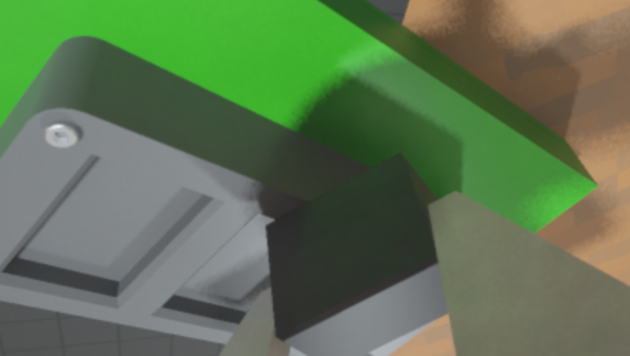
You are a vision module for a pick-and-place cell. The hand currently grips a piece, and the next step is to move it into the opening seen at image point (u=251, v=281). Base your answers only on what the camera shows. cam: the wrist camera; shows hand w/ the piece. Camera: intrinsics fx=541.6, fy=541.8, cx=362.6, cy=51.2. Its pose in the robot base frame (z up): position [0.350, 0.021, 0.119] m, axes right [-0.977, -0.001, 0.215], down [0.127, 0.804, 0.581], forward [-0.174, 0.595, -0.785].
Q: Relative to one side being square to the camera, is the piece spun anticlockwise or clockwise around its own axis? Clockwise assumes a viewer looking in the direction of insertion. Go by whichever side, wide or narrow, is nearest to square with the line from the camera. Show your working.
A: Across its leading end, its midline runs from [293, 240] to [415, 175]
Square to the camera, that would run from [283, 227] to [421, 189]
So it's rolled about 20° anticlockwise
Answer: Anticlockwise
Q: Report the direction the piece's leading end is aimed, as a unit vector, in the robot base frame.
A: [0.00, 0.00, -1.00]
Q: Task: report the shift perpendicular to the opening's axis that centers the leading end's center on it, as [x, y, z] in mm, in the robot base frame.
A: [25.1, 21.0, 0.0]
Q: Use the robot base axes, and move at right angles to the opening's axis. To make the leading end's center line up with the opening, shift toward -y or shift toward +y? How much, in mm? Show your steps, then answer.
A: Move to the right ≈ -25.5 mm, along [-1.00, -0.02, 0.00]
Move away from the viewer ≈ 20.5 mm, along [-0.02, 1.00, 0.00]
y: -25.5 × -0.02 + 20.5 × 1.0 = 21.0 mm
Answer: +y, 21.0 mm
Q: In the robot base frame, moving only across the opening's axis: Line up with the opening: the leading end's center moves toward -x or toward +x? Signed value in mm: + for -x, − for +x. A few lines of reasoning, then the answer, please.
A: Move to the right ≈ -25.5 mm, along [-1.00, -0.02, 0.00]
Move away from the viewer ≈ 20.5 mm, along [-0.02, 1.00, 0.00]
x: -25.5 × -1.0 + 20.5 × -0.02 = 25.1 mm
Answer: -25.1
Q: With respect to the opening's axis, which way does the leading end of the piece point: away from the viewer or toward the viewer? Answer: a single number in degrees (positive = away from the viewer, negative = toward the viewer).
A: 0
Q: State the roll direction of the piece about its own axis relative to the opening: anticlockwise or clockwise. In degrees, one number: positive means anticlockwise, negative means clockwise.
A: -19
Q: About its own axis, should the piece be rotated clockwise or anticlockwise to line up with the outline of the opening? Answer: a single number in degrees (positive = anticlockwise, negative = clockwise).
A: 19
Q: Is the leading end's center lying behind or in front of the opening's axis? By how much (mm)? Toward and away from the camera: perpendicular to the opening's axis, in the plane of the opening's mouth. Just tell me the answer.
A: In front, 20.5 mm
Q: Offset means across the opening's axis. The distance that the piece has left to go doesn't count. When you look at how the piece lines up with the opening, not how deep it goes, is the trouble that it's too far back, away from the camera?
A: No
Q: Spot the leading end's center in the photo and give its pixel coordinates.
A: [353, 208]
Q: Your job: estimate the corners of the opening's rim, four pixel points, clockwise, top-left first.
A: [160, 313], [258, 219], [342, 249], [246, 331]
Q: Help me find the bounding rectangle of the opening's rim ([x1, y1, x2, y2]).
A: [160, 219, 342, 331]
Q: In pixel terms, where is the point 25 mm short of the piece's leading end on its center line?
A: [379, 314]
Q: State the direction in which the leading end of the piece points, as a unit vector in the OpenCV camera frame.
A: [-0.22, -0.58, 0.78]
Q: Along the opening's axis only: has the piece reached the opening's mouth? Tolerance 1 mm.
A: Yes
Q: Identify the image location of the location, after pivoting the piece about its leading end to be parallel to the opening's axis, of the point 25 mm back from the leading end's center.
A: [379, 314]
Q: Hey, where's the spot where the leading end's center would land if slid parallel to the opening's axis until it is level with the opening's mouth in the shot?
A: [353, 207]
